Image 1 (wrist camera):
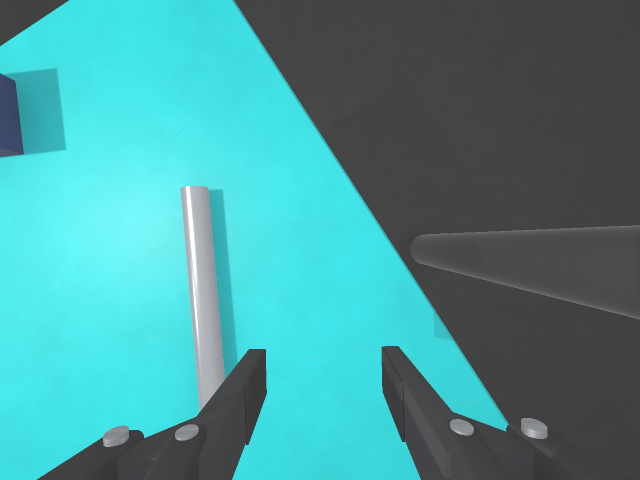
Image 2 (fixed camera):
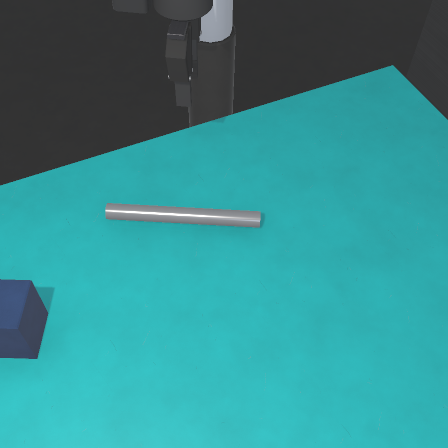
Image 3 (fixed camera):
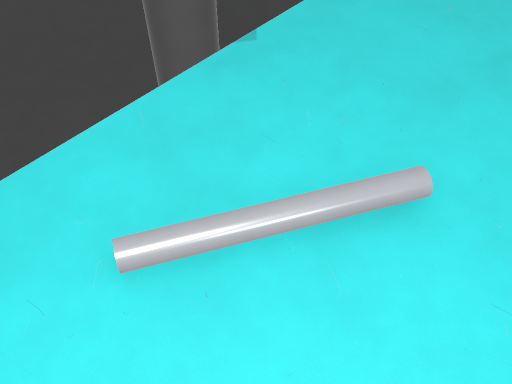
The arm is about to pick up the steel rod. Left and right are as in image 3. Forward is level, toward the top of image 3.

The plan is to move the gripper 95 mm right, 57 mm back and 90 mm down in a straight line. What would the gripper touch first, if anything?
Nothing
